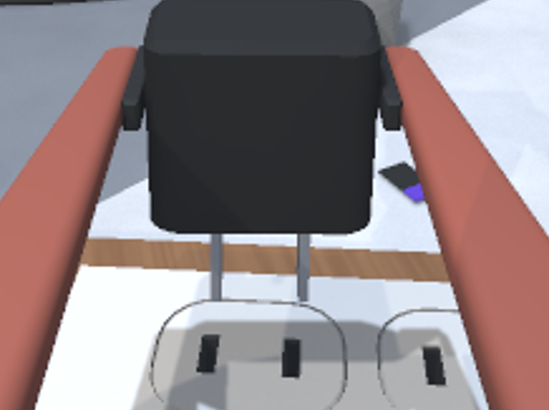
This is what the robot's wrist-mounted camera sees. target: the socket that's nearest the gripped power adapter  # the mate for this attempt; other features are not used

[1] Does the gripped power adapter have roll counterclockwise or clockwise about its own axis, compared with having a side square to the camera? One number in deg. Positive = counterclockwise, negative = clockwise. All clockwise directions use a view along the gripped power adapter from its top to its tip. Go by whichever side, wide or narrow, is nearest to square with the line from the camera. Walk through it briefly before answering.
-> Across its tip, its midline runs from (211, 287) to (307, 287)
Square to the camera, that would run from (211, 286) to (307, 288)
So it's rolled about 0°
So: 0

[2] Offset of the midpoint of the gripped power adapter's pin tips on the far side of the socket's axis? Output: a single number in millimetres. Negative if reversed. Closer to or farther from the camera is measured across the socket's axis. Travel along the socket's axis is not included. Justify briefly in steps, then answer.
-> Tip at (259, 287), socket at (249, 355)
Gap along the axis ≈ 12.1 mm
Pushed straight in, it lands at (259, 352)
Its miss has a component of 2.8 px away from the camera
Scale that way ≈ 5.09 px/mm
Offset = 2.8 / 5.09 = 0.6 mm
So: 0.6

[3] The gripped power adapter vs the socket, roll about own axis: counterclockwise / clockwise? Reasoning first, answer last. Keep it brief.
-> Across its tip, its midline runs from (211, 287) to (307, 287)
Matched to the socket, that would run from (212, 284) to (307, 290)
So it's rolled about 4° counterclockwise
So: counterclockwise

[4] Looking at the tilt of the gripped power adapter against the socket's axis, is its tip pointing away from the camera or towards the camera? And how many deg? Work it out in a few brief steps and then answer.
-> If it were straight, the gripped power adapter would be seen about 50° from end-on
It's seen about 47° from end-on
Its top leans 50 - 47 = 3° towards the camera, so its tip points away from the camera
So: 3° away

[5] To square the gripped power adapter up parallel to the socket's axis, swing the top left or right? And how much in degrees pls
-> 0°

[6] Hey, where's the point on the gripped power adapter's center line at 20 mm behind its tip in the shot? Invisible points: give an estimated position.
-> (260, 174)

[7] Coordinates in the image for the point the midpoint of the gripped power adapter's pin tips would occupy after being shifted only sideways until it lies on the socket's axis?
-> (249, 290)
